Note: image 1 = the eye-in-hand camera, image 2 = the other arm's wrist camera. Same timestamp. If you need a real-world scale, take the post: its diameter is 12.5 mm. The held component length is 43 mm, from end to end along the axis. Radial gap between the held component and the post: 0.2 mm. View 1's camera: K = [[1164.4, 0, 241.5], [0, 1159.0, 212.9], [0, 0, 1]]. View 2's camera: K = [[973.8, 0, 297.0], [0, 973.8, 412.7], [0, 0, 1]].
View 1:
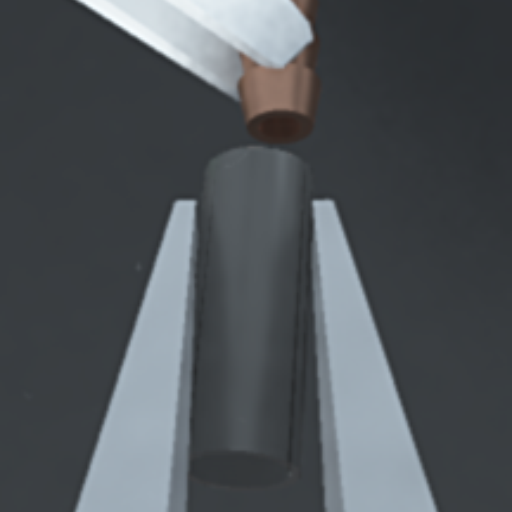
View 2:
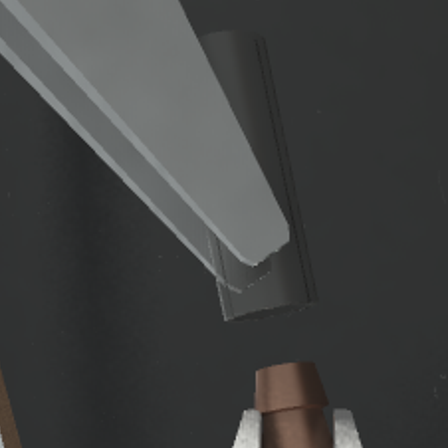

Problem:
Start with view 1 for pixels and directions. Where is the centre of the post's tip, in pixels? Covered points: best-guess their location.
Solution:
[280, 127]

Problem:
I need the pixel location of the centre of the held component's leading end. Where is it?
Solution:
[260, 176]

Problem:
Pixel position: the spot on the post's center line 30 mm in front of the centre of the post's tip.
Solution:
[283, 318]

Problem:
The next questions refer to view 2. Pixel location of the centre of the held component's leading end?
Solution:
[271, 312]

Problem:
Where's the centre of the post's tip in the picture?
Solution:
[285, 367]

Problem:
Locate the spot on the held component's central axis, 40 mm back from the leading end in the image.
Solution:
[222, 69]

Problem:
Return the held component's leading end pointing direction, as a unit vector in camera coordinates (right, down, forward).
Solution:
[0.20, 0.98, 0.00]

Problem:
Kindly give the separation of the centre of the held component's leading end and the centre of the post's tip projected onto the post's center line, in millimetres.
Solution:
8.8 mm

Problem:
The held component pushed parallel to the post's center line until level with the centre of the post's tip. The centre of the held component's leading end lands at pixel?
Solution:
[280, 365]

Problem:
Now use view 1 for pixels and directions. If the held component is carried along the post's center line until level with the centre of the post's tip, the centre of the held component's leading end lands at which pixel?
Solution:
[259, 122]

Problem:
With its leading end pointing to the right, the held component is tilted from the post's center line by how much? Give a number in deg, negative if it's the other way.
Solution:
4

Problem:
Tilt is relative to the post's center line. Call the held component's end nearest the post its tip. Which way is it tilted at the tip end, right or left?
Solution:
right

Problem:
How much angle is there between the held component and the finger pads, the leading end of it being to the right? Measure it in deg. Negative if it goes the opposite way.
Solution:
4

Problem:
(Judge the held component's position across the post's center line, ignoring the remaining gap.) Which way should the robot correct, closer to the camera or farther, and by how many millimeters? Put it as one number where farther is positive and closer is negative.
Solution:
+1.4 mm

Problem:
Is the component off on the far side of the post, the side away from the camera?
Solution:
No

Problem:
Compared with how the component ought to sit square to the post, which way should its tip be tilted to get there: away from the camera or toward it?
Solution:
Toward it

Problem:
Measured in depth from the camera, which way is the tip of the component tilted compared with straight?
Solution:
Away from the camera

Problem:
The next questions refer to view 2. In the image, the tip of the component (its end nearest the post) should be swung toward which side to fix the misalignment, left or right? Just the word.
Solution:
left

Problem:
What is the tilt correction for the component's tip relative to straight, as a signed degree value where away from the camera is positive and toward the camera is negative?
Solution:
-5°

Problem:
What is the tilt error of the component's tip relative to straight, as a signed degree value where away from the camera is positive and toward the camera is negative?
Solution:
+5°
